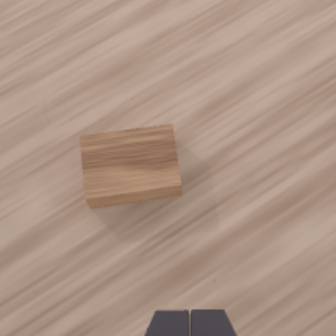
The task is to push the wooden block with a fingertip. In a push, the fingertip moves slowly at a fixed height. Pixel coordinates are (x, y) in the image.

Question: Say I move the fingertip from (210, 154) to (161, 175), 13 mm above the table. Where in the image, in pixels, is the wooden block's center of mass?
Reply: (131, 166)

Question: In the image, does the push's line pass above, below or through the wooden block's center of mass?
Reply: Below it

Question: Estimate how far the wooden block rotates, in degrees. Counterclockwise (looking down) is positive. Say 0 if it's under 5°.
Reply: -14
